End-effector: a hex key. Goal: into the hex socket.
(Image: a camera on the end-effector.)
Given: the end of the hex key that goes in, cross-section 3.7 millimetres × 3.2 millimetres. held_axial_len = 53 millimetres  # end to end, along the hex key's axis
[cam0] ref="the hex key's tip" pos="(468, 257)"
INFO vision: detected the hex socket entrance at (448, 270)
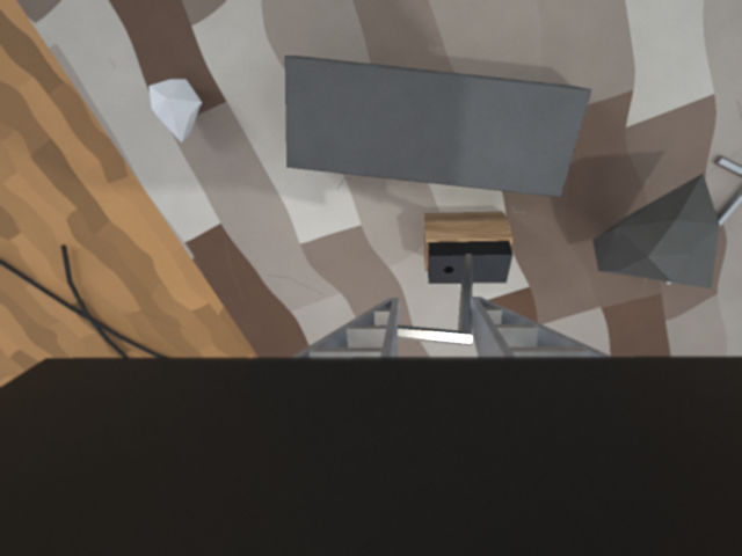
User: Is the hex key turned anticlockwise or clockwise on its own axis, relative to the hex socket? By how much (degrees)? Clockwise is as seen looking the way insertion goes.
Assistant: Can't tell exactly from this view: probably between 9° clockwise and 32° anticlockwise. I'd look again from closer, or from another side.

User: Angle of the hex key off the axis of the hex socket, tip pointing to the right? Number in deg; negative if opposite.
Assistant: 5

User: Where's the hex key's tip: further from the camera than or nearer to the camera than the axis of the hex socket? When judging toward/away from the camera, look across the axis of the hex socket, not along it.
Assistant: Nearer

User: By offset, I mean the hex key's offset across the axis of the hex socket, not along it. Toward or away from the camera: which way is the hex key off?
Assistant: Toward the camera

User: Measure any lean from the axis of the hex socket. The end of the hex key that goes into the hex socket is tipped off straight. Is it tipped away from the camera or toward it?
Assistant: away

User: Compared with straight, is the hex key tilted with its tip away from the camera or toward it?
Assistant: It's tilted with its tip away from the camera.
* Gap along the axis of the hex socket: 2 mm
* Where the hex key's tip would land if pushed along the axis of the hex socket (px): (467, 254)
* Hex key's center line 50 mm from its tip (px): (464, 336)
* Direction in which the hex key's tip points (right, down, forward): [0.19, -0.46, 0.87]
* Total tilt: 22°
